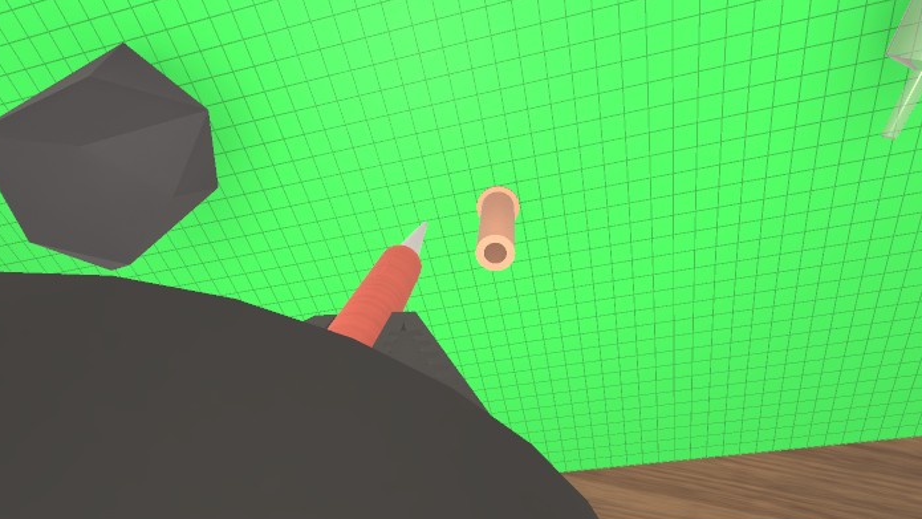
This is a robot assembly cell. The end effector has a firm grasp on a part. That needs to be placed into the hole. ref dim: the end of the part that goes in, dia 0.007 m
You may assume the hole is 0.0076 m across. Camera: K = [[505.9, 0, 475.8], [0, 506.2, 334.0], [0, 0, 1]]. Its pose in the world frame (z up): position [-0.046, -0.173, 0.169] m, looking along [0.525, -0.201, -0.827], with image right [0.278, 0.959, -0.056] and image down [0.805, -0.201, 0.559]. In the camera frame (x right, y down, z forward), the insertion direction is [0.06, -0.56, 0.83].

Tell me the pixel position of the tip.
(425, 223)
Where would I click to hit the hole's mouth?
(495, 253)
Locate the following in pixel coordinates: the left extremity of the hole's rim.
(484, 250)
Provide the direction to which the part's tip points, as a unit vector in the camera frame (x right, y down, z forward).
[0.05, -0.44, 0.90]
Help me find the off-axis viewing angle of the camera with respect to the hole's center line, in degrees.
25
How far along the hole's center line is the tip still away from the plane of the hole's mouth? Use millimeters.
0 mm
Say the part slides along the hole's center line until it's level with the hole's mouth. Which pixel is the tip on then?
(425, 223)
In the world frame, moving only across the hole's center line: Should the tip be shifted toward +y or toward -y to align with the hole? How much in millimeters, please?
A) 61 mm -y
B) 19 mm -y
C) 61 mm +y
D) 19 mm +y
D
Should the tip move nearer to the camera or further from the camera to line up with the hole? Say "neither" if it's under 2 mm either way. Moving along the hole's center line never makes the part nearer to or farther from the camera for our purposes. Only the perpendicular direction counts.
Further
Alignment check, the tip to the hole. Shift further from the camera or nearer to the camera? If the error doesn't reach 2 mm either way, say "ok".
Further
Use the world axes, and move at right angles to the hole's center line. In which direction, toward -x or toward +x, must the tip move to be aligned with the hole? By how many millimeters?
16 mm +x
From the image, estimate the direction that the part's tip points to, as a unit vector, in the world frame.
[0.13, -0.04, -0.99]
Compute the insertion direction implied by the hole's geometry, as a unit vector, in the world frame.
[0.00, 0.00, -1.00]
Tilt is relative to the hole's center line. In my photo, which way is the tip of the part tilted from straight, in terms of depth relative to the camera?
Away from the camera
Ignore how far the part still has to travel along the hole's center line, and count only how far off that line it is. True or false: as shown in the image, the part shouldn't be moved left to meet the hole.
True
